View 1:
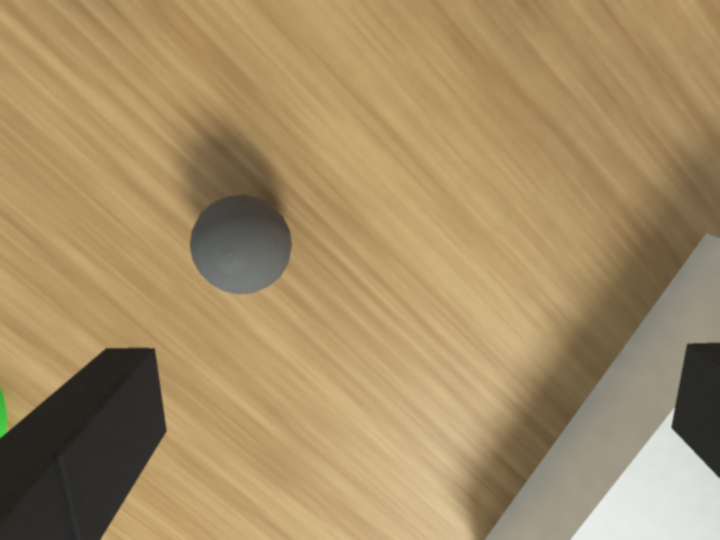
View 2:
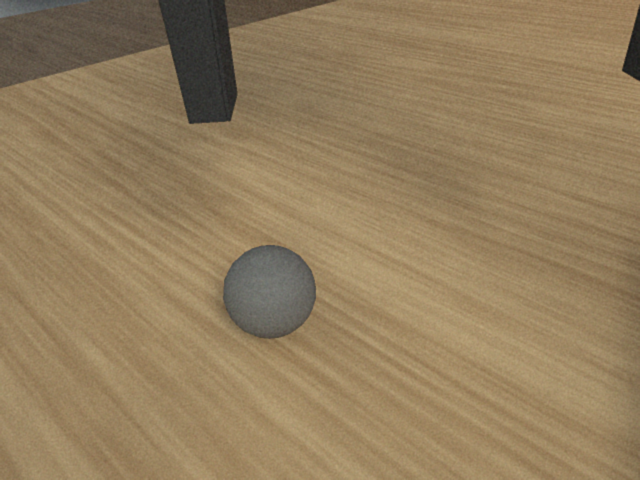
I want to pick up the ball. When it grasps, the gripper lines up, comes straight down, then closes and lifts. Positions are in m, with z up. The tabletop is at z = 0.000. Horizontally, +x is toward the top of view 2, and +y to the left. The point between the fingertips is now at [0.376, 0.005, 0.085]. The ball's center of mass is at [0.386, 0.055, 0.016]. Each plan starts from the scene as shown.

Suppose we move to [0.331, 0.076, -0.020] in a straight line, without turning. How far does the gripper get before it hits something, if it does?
About 0.109 m

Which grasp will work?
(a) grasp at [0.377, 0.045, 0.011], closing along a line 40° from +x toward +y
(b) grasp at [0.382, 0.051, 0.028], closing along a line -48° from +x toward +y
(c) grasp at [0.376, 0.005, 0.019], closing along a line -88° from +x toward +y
(a)

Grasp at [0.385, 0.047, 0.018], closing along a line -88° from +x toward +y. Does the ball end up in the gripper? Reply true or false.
true
